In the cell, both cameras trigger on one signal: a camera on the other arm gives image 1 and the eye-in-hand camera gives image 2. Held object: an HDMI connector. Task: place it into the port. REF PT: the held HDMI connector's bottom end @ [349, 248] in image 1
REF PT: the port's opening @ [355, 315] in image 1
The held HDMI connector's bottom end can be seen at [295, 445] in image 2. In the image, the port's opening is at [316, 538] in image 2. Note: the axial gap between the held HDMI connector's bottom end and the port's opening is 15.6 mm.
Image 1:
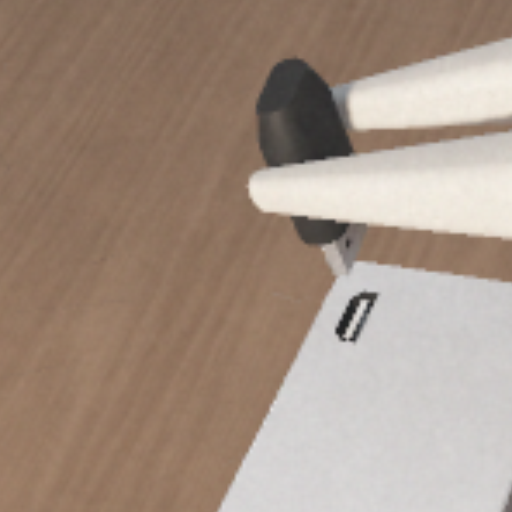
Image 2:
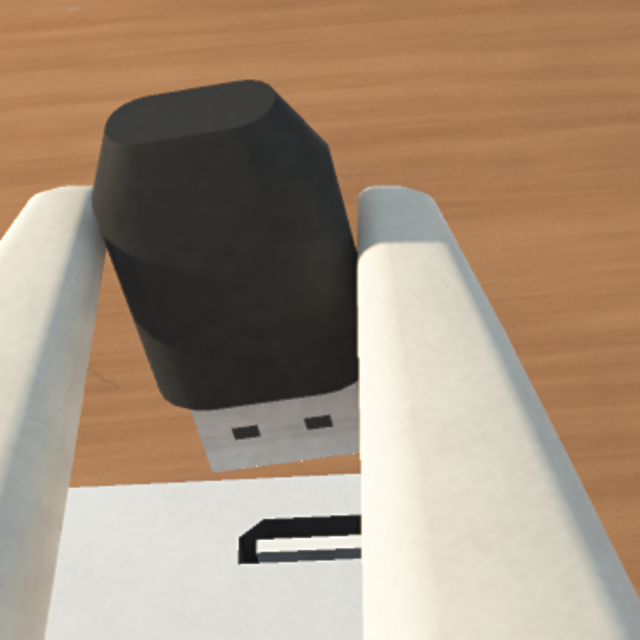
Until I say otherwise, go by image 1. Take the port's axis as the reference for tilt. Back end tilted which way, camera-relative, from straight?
Toward the camera.
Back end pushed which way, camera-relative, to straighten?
Away from the camera.
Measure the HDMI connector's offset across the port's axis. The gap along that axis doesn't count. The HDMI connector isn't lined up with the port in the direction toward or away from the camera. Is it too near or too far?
Too near
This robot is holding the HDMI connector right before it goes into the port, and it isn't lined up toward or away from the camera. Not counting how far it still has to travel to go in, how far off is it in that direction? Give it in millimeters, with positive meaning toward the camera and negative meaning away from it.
+0.6 mm
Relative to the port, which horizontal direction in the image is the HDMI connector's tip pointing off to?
Right
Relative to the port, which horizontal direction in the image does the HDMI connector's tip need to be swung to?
Left
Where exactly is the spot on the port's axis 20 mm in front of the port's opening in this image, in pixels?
[341, 225]
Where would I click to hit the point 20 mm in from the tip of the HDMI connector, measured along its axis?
[312, 159]
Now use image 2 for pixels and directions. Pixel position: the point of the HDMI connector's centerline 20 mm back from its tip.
[238, 264]
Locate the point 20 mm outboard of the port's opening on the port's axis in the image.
[293, 404]
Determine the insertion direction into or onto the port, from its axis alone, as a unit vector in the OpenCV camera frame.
[0.09, 0.67, 0.74]
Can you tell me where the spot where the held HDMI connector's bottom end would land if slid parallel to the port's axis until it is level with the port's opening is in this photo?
[313, 547]
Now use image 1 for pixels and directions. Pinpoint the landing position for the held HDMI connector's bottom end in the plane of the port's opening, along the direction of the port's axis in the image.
[359, 317]
